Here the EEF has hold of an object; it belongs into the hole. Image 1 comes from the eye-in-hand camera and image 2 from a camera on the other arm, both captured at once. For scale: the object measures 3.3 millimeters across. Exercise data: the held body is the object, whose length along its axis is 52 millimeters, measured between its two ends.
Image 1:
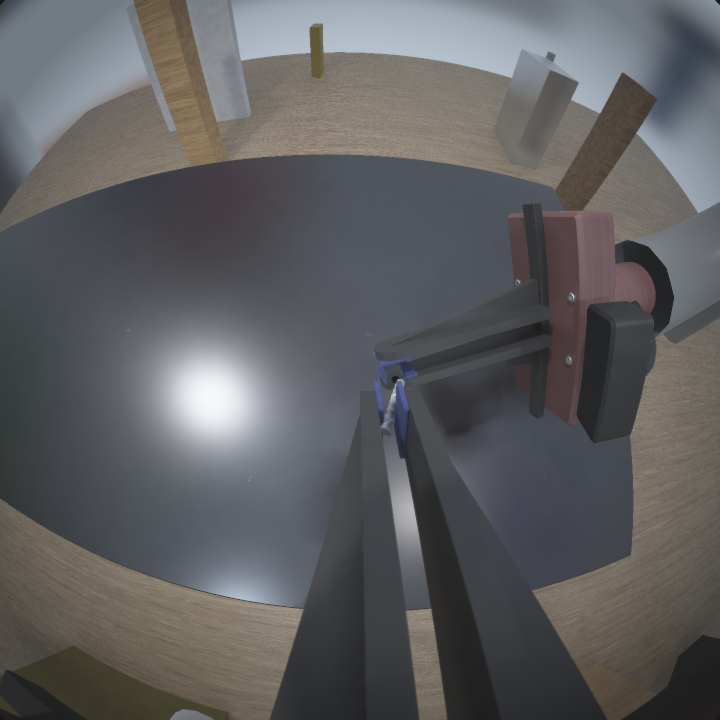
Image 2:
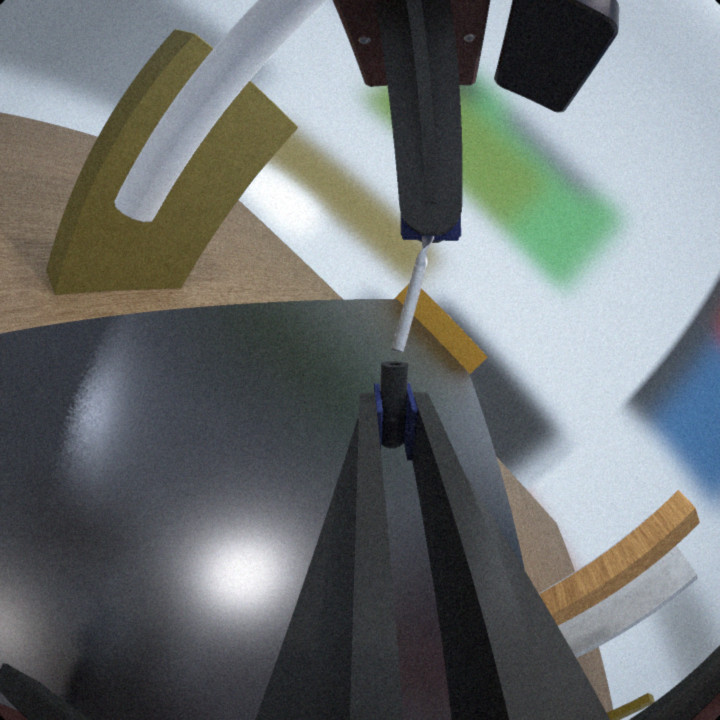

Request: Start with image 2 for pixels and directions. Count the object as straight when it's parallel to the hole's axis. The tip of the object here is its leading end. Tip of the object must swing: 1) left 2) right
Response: 2

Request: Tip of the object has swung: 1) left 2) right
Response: 1

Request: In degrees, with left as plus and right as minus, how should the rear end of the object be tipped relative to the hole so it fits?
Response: +14°

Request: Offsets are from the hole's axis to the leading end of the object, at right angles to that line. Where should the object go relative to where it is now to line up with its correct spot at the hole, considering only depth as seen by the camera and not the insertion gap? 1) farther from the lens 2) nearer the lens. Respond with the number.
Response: 1

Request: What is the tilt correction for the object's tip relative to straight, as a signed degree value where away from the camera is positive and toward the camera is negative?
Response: +11°
